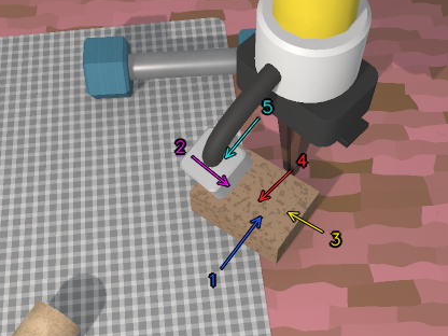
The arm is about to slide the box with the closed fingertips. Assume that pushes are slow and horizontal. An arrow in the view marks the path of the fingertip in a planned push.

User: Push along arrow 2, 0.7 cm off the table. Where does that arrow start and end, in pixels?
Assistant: From [192, 156] to [227, 185]

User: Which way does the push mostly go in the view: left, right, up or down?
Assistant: right

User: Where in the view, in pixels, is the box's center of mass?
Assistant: [253, 201]

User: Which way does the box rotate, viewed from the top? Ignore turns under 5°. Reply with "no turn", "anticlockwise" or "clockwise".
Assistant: no turn
